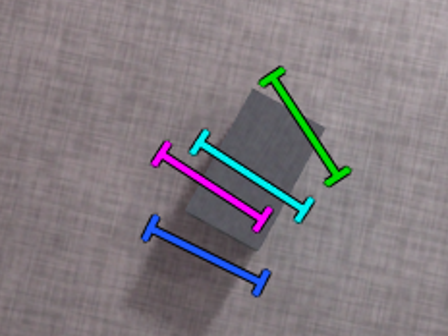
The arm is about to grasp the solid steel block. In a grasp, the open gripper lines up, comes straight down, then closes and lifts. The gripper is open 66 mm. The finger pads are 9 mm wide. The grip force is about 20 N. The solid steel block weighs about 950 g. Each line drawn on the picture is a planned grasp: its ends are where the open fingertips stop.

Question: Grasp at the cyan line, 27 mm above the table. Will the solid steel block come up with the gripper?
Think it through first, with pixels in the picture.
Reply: Open fingertips: [199, 142] and [304, 209]
Way in: clear.
The fingers overlap it by 12 mm from their tips.
Width at the pads: 43 mm
Once gripped, the pads press on it about 5° from head-on.
Weight: about 950 g
Center of mass: [254, 172], 3 mm horizontally from the middle of where it's gripped
The pads can hold that.
Answer: Yes
